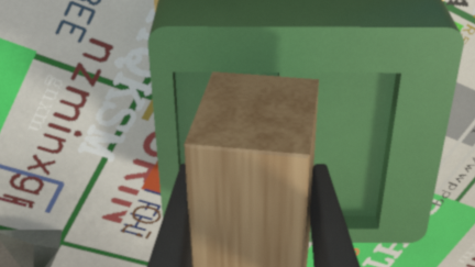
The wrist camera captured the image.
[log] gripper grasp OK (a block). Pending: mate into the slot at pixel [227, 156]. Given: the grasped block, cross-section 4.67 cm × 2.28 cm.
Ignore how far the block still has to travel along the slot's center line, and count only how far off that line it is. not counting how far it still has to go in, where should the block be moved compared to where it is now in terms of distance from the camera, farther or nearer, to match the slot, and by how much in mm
farther, 5 mm

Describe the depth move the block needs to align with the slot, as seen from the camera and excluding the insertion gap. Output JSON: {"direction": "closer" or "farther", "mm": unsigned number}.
{"direction": "farther", "mm": 5}

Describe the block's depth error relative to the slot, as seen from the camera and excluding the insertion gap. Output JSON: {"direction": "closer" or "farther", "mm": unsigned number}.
{"direction": "closer", "mm": 5}

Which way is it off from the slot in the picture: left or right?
Right

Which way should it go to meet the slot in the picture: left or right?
Left

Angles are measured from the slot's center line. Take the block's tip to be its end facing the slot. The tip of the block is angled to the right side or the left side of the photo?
It is angled to the right side.

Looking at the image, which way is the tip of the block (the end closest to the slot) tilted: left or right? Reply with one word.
right

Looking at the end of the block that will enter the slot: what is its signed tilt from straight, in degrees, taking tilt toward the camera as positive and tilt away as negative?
-2°

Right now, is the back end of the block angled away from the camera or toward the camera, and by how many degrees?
Toward the camera, 2 degrees
